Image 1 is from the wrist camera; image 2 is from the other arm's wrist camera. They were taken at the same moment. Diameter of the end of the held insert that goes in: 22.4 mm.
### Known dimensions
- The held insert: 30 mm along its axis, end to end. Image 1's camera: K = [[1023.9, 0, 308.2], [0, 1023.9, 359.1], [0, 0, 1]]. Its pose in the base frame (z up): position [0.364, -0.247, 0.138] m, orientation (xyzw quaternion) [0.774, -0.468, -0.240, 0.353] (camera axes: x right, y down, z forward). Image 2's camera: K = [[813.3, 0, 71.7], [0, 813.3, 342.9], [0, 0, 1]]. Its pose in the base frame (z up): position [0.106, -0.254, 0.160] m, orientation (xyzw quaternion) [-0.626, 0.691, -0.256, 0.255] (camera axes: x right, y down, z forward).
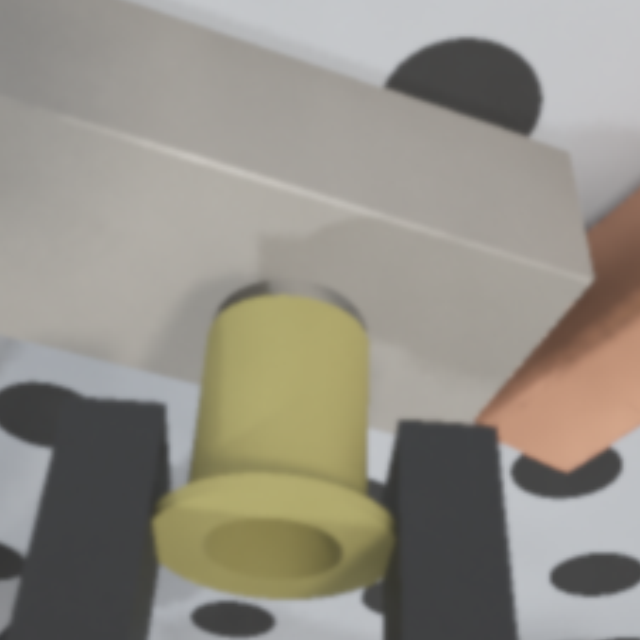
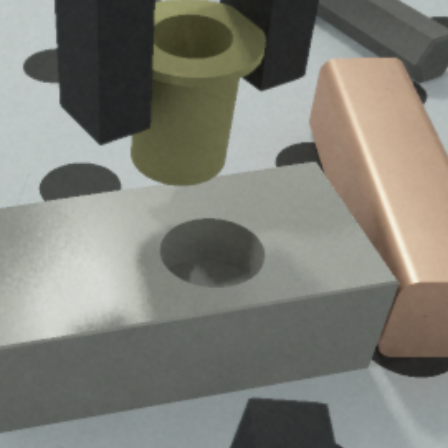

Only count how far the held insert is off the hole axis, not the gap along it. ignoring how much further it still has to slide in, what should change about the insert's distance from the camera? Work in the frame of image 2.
make it closer
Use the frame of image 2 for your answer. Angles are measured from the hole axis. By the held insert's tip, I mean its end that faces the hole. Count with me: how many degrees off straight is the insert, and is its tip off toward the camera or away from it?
3 degrees, away from the camera.
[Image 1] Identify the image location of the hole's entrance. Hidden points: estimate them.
(289, 333)
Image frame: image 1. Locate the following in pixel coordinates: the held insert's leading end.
(288, 346)
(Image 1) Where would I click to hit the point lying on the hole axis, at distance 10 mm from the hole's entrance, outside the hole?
(285, 381)
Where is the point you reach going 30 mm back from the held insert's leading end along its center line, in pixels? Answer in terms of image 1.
(272, 547)
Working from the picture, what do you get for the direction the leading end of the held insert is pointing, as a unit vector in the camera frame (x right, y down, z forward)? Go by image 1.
[0.05, -0.81, 0.59]
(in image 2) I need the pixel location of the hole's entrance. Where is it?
(212, 251)
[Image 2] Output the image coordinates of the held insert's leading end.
(178, 154)
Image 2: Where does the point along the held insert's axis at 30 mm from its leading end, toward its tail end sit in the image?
(191, 37)
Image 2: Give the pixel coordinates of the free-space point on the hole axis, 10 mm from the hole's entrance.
(216, 218)
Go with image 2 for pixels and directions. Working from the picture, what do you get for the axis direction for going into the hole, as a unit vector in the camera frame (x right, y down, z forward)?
[0.03, 0.67, 0.74]
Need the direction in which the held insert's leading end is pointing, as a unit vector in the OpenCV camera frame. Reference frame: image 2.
[0.01, 0.63, 0.78]
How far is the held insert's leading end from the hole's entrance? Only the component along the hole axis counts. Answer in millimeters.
17.2 mm
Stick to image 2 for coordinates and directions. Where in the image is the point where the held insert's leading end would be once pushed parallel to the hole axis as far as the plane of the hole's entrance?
(173, 212)
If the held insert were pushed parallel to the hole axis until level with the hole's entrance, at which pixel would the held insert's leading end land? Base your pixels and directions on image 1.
(294, 258)
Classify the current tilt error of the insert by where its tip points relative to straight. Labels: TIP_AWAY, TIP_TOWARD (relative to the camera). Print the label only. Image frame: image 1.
TIP_TOWARD
